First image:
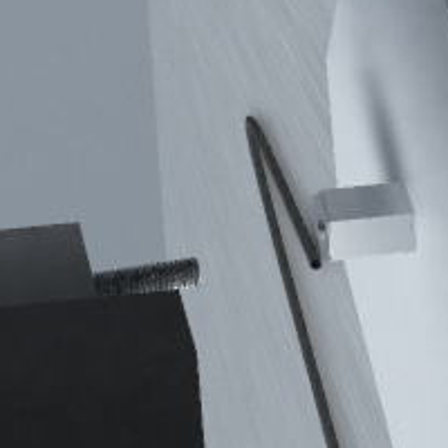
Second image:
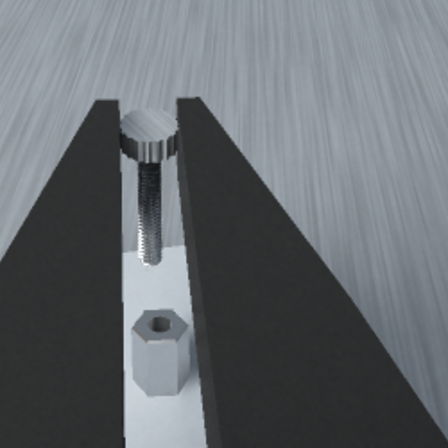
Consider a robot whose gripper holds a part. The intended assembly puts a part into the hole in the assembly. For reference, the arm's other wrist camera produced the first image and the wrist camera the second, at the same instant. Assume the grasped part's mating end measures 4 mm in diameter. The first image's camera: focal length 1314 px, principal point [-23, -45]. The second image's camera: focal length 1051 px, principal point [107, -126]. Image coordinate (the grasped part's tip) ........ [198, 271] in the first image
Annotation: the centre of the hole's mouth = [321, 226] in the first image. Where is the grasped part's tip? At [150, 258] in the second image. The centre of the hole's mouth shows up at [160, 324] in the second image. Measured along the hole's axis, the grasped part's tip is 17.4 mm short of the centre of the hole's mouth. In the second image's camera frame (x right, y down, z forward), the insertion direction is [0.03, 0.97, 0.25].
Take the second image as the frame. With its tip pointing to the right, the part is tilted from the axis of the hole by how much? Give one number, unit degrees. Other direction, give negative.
-1

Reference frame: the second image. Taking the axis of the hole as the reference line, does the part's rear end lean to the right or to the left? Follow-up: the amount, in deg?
1° right

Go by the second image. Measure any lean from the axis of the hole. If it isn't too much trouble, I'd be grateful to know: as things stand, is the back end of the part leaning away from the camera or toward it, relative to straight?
Toward

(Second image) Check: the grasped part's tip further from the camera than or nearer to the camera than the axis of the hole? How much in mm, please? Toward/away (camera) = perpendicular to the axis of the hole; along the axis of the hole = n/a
6 mm nearer
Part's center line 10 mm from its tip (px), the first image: [123, 282]
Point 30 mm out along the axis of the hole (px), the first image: [97, 248]
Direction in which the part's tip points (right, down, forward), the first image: [0.99, -0.13, 0.08]
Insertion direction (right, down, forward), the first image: [0.99, -0.11, -0.03]
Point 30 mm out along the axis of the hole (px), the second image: [157, 172]
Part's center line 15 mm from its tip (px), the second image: [149, 185]
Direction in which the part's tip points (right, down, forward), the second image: [0.02, 0.93, 0.36]
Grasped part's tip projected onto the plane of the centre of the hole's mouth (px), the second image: [152, 347]
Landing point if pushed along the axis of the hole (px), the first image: [333, 258]
